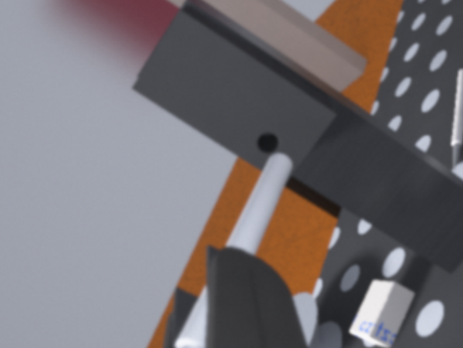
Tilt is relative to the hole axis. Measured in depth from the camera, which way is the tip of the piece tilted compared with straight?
Toward the camera

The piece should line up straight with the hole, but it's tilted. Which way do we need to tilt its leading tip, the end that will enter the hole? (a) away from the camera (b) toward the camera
a

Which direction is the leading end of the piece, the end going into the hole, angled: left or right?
right

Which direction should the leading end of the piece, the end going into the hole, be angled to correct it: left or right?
left

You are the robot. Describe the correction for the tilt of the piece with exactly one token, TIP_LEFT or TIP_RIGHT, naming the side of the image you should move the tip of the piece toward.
TIP_LEFT

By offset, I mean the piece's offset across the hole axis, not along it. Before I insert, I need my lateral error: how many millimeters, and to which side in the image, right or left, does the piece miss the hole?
3 mm, right

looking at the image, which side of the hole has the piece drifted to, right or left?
right

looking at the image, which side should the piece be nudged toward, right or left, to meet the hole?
left

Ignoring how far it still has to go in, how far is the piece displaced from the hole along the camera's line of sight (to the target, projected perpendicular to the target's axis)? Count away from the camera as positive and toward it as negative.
-4 mm
